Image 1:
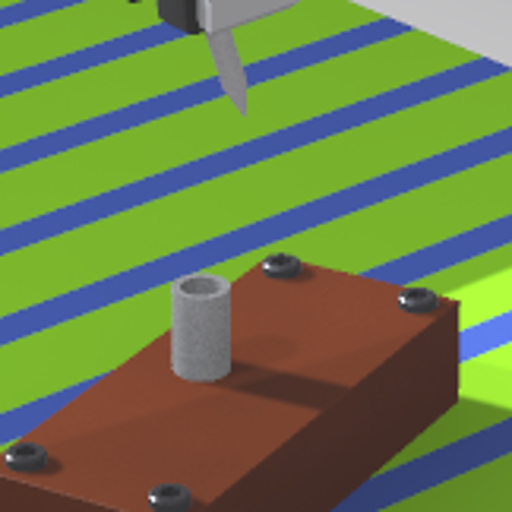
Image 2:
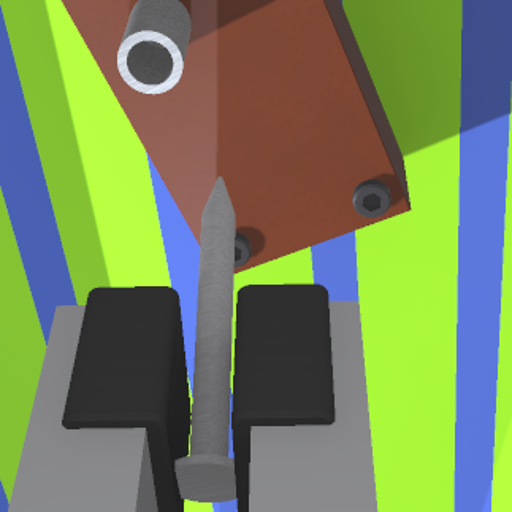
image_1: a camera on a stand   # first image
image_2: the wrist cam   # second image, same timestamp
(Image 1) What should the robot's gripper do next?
Swing the gripped nail's rear end 14° to the right and 11° further from the camera, pivoting on its tip. Shift the gripped nail 0.7 cm to the left and 1.0 cm further from the camera. Then guide it straight in.
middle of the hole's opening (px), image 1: (200, 286)
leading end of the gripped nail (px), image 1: (244, 115)
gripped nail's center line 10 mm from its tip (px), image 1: (228, 64)
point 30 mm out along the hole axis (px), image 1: (198, 119)
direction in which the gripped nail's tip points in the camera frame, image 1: [0.26, 0.75, 0.60]
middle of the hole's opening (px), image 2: (150, 63)
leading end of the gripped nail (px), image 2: (220, 178)
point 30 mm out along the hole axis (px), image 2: (123, 160)
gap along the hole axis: 3.5 cm
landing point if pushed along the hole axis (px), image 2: (234, 61)
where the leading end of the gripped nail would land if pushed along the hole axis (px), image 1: (246, 312)
